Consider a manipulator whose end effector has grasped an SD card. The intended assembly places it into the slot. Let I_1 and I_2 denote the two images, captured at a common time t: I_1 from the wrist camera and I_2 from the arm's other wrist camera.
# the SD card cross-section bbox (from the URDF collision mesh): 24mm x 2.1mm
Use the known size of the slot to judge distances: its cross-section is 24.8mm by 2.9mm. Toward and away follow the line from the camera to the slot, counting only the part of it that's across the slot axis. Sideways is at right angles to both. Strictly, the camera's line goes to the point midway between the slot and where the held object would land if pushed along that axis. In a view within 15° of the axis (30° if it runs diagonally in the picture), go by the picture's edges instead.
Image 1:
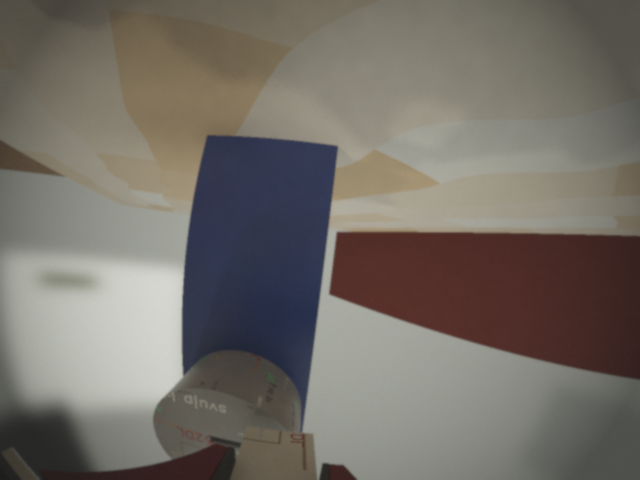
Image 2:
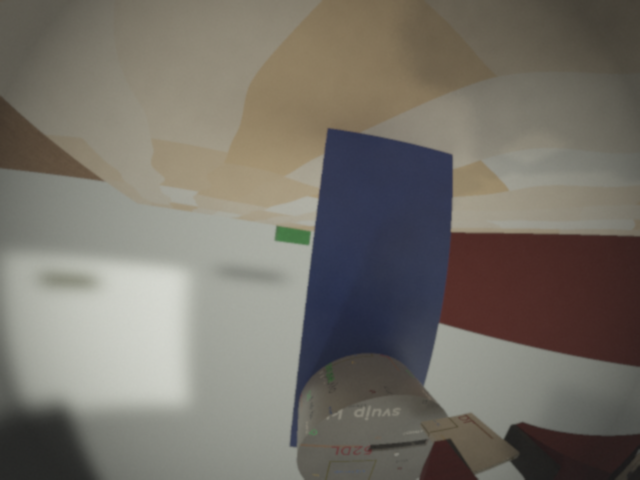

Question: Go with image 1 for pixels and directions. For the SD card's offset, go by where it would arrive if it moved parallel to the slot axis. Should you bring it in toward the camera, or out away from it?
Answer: Out away from it
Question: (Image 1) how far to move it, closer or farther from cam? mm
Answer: farther, 16 mm
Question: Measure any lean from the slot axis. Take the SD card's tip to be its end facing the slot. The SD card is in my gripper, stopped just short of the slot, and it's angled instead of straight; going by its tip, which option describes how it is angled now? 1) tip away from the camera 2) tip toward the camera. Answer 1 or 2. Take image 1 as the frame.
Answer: 1
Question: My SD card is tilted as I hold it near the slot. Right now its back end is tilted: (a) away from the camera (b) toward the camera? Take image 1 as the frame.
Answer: b
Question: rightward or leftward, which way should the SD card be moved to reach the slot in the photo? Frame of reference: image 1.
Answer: leftward
